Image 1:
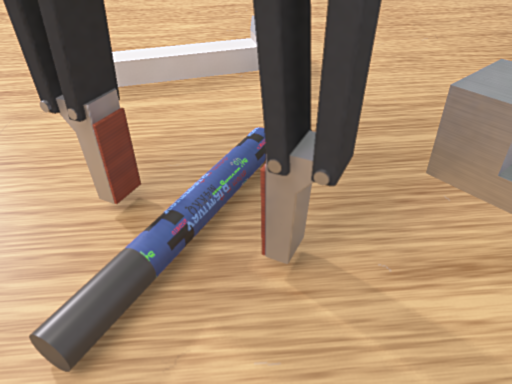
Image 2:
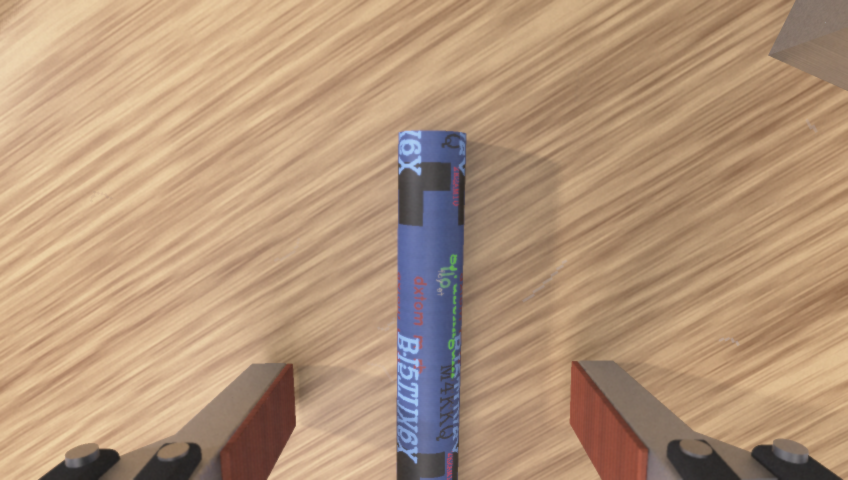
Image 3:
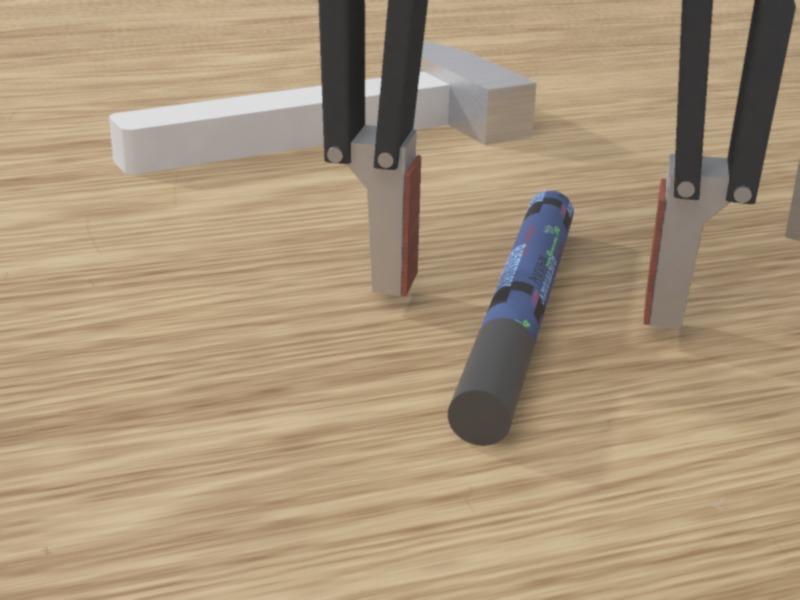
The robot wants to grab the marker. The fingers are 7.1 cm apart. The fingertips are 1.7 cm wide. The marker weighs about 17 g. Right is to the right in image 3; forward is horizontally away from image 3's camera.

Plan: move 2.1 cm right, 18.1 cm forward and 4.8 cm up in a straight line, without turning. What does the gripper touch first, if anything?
Nothing
